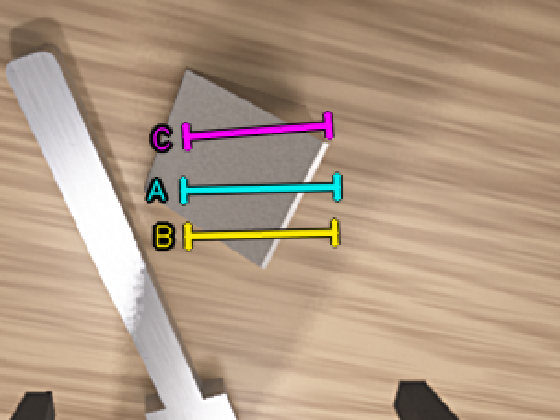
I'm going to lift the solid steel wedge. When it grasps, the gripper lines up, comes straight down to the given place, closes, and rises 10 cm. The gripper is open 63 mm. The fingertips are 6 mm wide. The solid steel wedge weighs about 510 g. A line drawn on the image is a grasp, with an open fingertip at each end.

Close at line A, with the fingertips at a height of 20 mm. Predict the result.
It slips out of the fingers as they lift.
